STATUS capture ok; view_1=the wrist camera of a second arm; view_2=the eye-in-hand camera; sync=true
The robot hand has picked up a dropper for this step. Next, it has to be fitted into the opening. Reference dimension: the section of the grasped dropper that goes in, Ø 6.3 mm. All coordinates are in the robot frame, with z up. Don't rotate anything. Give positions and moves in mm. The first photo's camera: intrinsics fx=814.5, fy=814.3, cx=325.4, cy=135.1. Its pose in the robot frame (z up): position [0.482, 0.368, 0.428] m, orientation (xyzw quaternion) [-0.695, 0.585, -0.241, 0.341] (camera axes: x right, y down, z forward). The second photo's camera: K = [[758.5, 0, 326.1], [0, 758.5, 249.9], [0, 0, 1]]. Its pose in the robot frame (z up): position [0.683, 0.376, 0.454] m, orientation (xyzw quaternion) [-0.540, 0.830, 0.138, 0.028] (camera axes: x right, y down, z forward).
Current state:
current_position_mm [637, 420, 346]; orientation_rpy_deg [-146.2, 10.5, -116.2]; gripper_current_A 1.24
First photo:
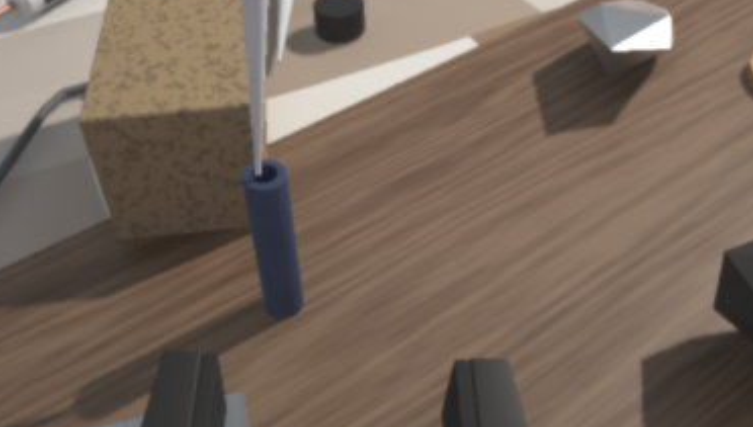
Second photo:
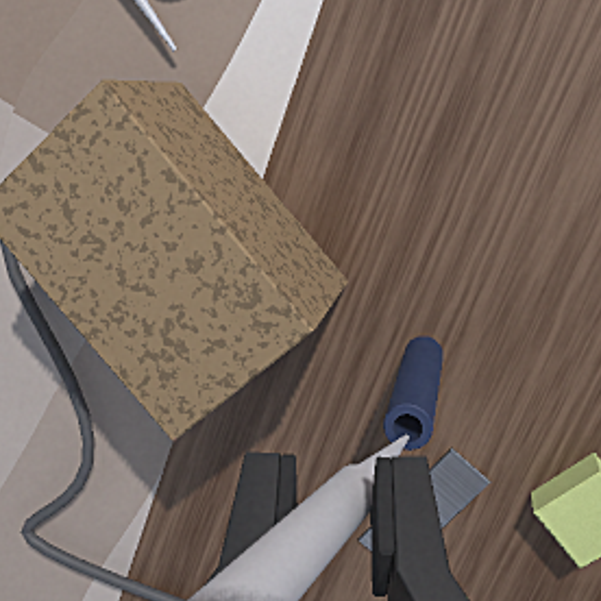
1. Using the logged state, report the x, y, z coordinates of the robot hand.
[637, 420, 346]
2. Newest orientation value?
[-146.2, 10.5, -116.2]
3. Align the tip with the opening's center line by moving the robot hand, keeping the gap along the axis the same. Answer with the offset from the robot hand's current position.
[2, -1, 0]
